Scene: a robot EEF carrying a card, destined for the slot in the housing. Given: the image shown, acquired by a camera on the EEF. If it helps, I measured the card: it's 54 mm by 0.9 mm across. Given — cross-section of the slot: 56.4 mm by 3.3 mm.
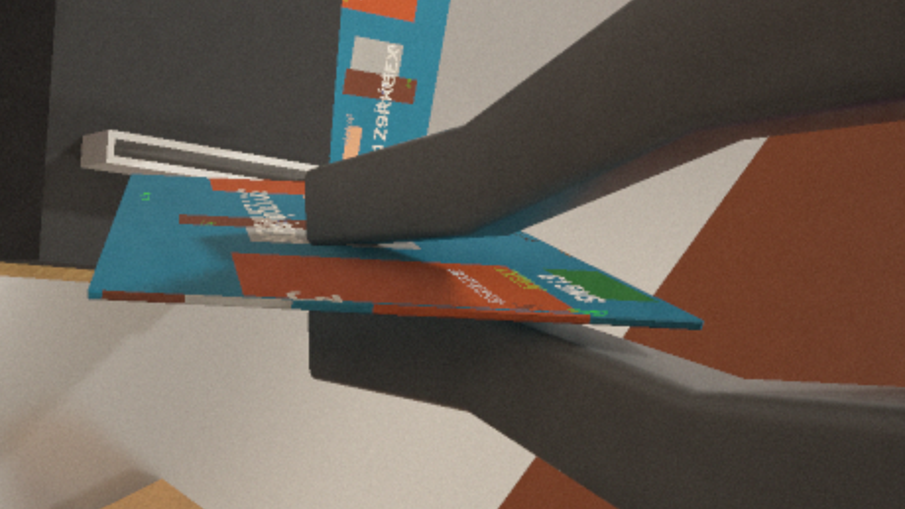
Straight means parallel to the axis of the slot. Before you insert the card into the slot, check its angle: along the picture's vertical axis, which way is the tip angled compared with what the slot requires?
Up
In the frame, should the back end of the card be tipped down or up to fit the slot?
up
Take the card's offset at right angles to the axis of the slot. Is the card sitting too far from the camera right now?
No
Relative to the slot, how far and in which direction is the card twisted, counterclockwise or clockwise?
It's twisted 5° counterclockwise.
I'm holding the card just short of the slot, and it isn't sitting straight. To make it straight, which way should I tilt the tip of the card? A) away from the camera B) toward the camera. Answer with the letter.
B
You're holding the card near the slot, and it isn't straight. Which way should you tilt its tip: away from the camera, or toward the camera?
toward
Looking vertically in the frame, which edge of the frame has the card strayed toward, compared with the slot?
The bottom edge
